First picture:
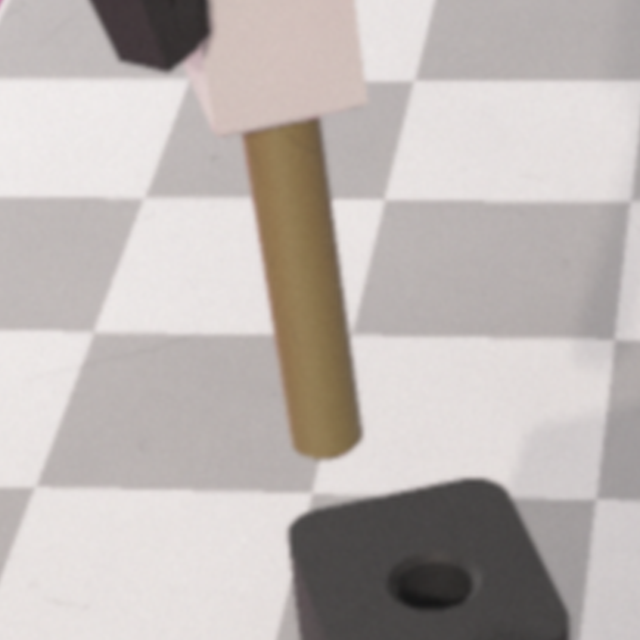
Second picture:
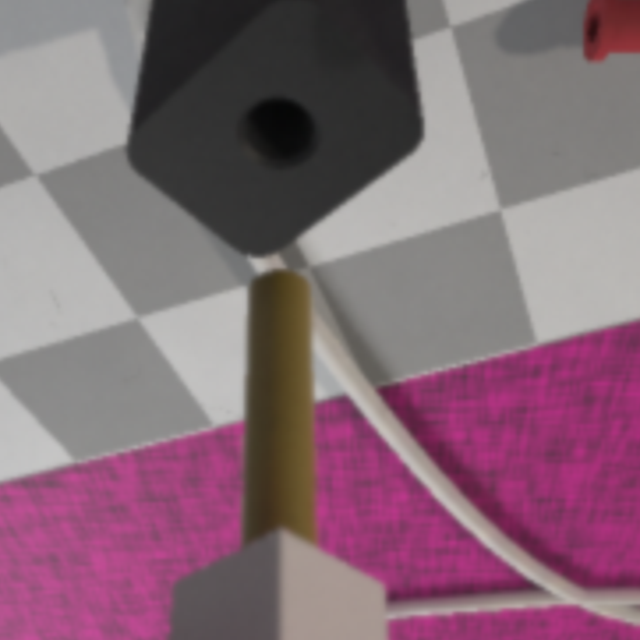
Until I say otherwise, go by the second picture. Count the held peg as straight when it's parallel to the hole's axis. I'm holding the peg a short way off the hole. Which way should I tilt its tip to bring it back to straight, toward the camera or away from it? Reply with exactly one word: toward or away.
away

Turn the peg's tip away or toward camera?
away

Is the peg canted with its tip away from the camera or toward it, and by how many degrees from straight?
Tip toward the camera, 2°

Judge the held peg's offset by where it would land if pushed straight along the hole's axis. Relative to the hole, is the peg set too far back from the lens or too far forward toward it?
Too far back from the lens, 10.8 mm.

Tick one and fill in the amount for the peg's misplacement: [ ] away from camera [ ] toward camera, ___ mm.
Away from camera, 10.8 mm

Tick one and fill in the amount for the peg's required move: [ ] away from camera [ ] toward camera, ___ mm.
Toward camera, 10.8 mm
